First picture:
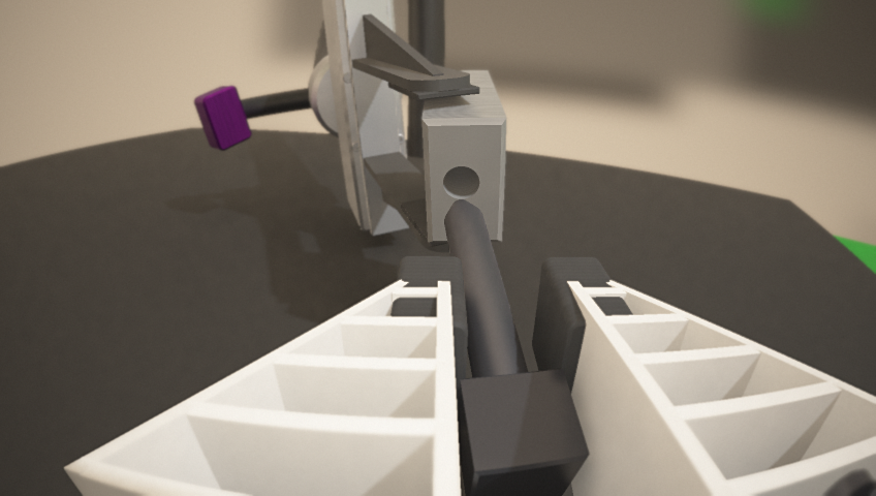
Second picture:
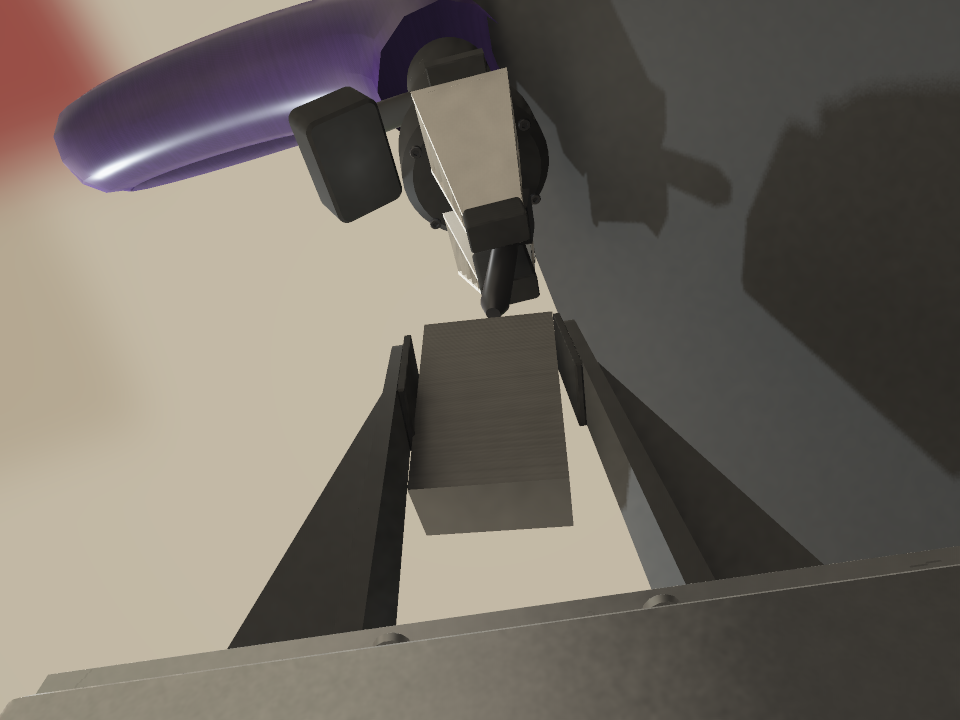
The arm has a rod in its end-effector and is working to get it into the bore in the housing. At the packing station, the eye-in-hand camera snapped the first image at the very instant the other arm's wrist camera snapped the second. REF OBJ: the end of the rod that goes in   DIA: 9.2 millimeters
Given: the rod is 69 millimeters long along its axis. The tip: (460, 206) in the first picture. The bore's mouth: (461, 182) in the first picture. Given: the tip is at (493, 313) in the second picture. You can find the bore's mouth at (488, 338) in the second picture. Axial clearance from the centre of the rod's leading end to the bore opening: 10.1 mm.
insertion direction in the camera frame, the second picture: [-0.01, 0.72, -0.69]
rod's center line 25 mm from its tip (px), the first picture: (477, 278)
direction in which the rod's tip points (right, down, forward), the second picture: [-0.13, 0.65, -0.75]
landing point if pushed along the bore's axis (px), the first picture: (459, 187)
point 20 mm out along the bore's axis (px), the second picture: (488, 294)
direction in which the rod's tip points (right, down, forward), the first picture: [-0.10, -0.64, 0.77]
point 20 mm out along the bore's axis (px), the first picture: (464, 223)
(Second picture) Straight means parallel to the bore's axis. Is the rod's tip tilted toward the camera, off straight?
Yes.
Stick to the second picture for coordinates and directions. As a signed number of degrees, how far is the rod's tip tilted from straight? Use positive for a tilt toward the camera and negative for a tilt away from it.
+6°
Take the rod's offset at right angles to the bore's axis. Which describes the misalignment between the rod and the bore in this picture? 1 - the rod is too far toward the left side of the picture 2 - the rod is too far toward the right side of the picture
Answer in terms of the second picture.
2
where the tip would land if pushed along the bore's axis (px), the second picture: (493, 337)
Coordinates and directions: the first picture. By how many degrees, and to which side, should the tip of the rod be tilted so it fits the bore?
6° to the right
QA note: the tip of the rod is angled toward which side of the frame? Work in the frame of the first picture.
Left
